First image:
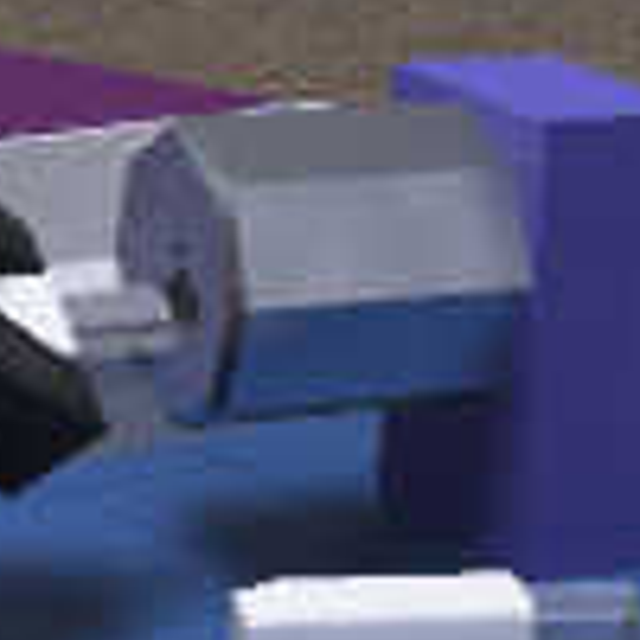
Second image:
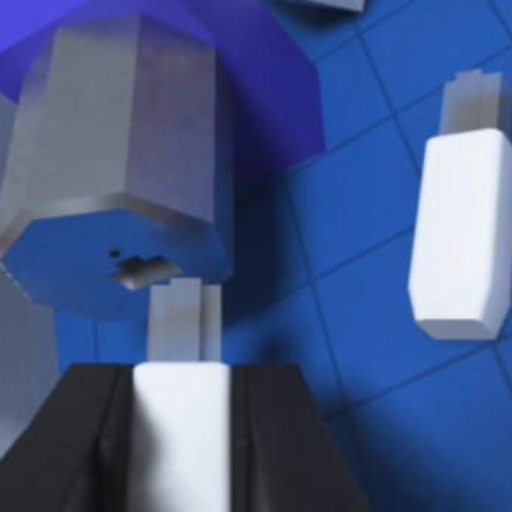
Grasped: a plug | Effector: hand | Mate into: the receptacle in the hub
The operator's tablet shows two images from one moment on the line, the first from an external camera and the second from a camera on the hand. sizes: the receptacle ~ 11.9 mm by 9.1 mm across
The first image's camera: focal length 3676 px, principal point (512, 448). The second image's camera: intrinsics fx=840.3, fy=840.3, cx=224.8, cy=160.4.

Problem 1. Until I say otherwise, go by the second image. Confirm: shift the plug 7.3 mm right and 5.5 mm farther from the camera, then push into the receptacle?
Not yet. That move goes the wrong way. Roll the plug 34.9 deg counterclockwise, as seen from its tail end. Move the plug 7.3 mm left and 5.5 mm farther from the camera. Then slide it straight in.
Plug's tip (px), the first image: (160, 332)
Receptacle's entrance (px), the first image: (181, 310)
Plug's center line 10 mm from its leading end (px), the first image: (90, 338)
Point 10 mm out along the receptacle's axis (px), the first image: (113, 315)
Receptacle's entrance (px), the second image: (145, 273)
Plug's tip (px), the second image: (186, 293)
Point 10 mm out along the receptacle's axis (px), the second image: (142, 323)
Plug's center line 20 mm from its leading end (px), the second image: (183, 408)
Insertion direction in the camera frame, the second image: [0.00, -0.79, 0.62]
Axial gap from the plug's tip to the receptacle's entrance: 6.9 mm
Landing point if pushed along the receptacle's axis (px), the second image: (187, 259)
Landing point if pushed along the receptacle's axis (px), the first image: (208, 328)
